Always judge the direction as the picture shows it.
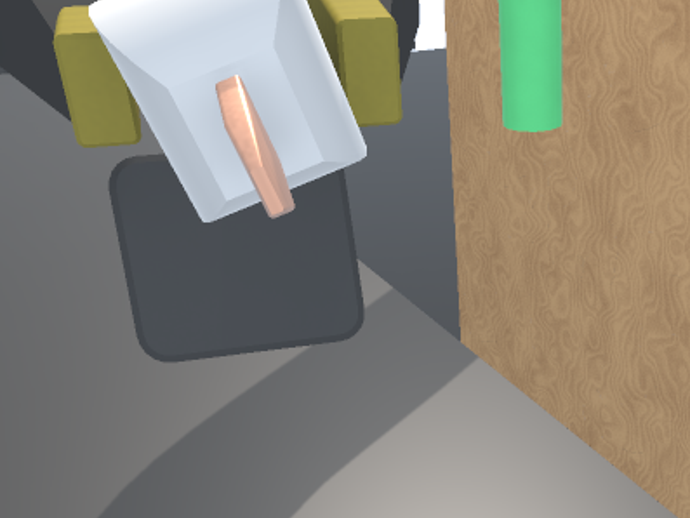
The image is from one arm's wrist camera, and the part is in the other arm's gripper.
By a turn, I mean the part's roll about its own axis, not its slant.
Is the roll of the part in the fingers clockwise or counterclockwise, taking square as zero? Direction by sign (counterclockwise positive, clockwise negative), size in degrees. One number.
18

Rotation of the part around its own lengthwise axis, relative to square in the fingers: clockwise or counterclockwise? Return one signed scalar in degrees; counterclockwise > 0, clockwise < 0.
18
